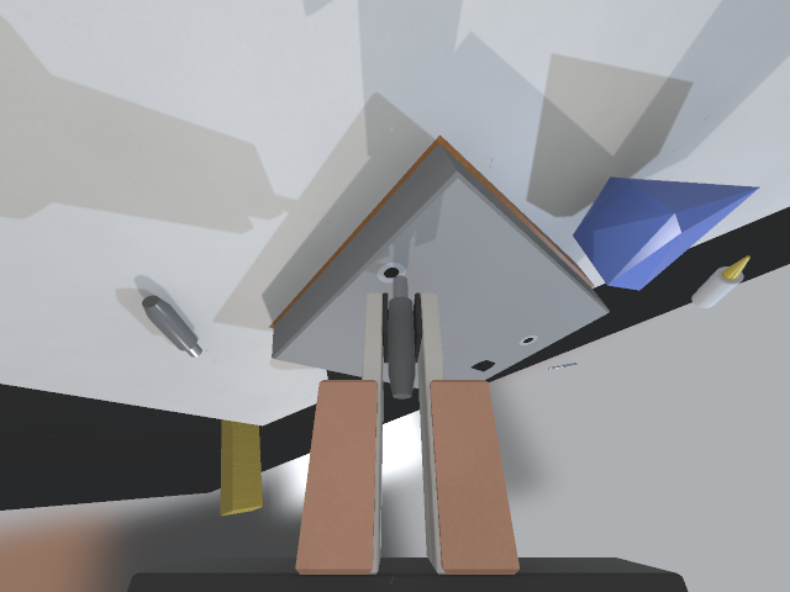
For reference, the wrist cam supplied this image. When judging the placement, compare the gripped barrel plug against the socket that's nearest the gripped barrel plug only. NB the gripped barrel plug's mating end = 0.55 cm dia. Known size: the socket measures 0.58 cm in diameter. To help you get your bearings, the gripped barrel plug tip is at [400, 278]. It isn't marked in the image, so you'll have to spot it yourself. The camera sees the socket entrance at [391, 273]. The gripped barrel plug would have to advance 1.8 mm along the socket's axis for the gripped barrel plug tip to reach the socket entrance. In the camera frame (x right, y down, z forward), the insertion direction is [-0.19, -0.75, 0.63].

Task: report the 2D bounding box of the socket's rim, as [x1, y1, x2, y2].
[383, 267, 399, 278]

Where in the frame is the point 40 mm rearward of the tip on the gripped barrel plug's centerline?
[402, 383]

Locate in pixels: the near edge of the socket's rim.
[390, 267]

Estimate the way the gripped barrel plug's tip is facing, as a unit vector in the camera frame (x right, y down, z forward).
[0.00, -0.84, 0.55]

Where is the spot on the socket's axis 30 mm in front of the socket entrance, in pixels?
[409, 340]

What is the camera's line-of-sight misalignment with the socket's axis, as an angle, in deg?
47 degrees

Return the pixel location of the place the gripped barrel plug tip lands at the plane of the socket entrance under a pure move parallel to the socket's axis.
[399, 275]

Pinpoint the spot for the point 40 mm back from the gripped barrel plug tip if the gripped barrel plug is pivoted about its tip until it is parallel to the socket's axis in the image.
[427, 375]

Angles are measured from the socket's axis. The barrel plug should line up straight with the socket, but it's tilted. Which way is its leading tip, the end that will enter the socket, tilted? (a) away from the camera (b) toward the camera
b

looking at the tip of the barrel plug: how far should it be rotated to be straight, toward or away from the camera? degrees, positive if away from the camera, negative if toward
+4°

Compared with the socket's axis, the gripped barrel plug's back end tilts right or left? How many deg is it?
left, 12 degrees

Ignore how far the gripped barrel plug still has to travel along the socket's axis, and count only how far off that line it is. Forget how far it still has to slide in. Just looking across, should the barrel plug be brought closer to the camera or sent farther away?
closer
